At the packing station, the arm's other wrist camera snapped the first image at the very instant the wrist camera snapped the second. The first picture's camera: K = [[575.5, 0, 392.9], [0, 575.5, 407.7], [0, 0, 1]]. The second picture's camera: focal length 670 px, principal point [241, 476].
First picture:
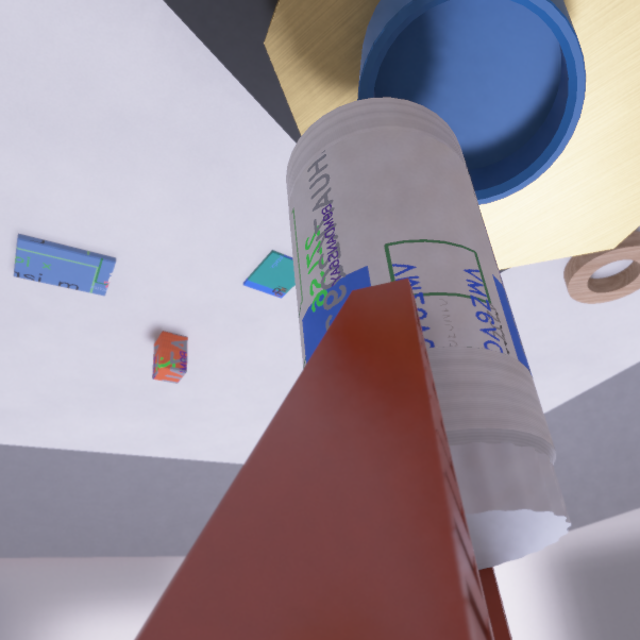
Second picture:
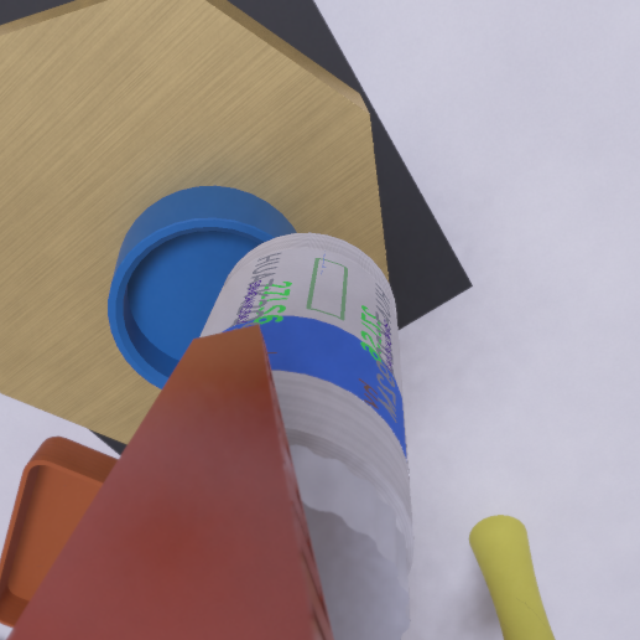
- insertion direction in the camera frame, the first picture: [0.01, -0.82, 0.58]

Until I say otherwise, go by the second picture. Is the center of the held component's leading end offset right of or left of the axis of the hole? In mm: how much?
27 mm right

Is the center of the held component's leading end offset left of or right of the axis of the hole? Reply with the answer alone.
right
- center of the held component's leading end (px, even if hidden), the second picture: [305, 320]
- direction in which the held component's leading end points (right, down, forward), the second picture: [0.15, -0.60, 0.79]

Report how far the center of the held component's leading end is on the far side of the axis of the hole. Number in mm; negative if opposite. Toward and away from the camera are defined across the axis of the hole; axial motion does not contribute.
-8
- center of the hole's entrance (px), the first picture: [469, 110]
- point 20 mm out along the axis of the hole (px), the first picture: [474, 150]
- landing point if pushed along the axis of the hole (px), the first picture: [376, 143]

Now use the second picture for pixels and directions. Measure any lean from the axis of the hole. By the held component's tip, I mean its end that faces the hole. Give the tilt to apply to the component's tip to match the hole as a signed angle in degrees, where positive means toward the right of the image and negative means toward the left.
-9°

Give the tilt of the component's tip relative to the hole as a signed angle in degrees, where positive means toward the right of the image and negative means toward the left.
+9°
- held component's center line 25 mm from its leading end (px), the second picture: [297, 363]
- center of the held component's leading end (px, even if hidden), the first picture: [374, 176]

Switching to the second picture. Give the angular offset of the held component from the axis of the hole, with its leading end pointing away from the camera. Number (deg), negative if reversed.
+8
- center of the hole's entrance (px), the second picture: [212, 320]
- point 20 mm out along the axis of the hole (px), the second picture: [211, 358]
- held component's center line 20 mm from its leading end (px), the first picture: [385, 229]
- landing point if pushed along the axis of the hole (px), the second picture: [300, 290]

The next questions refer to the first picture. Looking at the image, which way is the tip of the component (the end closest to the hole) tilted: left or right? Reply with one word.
left

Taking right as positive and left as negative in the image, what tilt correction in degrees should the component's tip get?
9°
